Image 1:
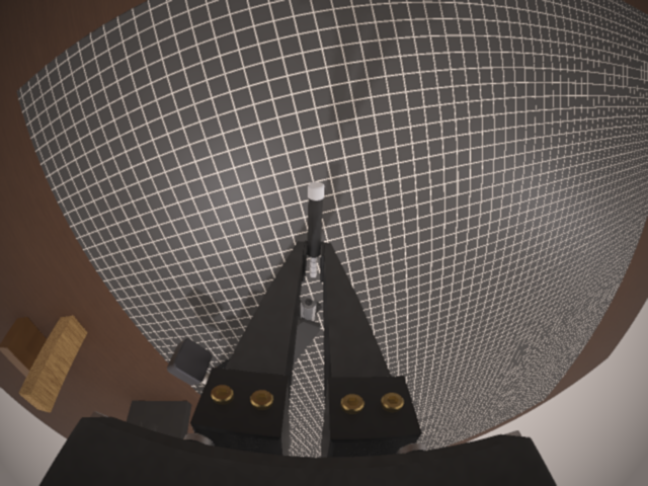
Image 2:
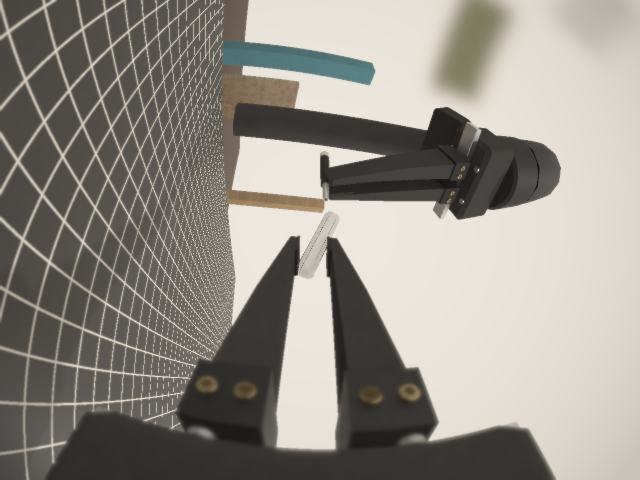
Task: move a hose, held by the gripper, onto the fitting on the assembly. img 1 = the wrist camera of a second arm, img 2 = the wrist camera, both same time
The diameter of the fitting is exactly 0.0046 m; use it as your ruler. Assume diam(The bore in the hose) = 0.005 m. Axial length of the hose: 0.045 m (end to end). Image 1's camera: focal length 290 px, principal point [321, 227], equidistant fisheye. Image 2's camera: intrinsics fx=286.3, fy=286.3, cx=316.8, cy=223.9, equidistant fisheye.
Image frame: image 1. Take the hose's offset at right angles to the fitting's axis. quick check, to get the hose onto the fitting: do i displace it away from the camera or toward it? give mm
away from the camera, 3.1 mm
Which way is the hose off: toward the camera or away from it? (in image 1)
Toward the camera, 3.1 mm.
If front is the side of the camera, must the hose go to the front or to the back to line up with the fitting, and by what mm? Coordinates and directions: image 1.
To the back, 3.1 mm.
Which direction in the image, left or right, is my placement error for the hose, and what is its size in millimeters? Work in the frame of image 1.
Left, 2.3 mm
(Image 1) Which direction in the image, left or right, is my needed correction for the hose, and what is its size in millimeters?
Right, 2.3 mm
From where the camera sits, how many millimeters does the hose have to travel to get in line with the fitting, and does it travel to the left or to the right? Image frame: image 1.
2.3 mm, to the right
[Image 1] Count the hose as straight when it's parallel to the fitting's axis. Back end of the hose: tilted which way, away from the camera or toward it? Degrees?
Away from the camera, 20°
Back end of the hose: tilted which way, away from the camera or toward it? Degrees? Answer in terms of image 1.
Away from the camera, 20°
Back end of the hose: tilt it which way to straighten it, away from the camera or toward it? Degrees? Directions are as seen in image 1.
Toward the camera, 20°
